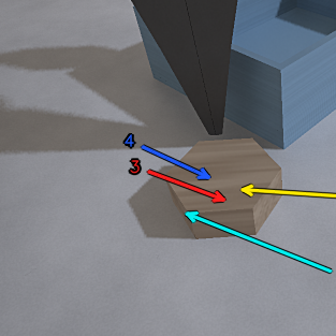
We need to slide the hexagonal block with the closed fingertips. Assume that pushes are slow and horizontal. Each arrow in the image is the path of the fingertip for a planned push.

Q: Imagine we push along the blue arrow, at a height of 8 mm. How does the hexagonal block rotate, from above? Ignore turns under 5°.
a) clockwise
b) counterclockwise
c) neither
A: c

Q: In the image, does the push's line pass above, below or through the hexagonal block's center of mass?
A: Through it

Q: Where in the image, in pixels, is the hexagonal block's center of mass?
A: [226, 185]

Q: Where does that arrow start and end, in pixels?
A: From [143, 147] to [208, 177]
